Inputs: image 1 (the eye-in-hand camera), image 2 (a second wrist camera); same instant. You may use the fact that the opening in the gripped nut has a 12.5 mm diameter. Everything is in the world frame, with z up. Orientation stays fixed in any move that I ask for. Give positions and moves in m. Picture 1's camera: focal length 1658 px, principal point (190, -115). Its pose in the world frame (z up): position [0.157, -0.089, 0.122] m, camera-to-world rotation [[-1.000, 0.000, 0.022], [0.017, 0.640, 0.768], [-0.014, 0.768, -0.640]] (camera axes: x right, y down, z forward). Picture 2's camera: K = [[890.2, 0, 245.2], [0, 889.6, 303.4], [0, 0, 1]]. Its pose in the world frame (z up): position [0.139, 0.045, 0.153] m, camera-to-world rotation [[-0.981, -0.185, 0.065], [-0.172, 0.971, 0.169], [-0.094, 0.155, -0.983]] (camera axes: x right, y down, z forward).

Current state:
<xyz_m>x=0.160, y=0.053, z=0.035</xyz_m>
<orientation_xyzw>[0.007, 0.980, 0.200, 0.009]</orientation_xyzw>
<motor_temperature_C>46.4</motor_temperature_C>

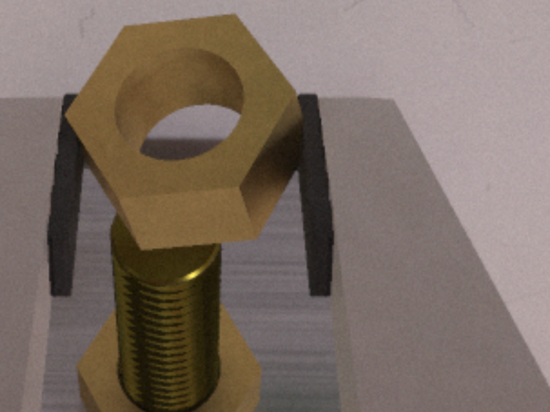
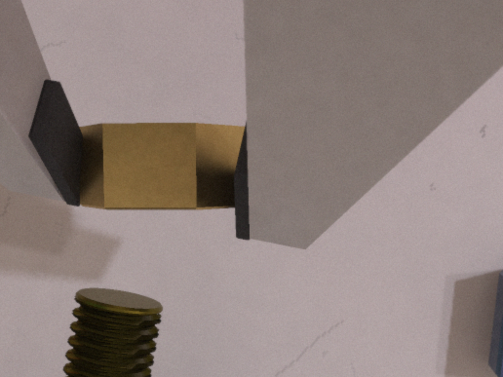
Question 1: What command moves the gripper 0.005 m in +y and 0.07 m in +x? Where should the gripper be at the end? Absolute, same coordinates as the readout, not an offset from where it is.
x=0.230, y=0.058, z=0.035
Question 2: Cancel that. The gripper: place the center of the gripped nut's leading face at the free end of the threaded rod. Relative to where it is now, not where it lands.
x=0.004, y=0.013, z=0.001
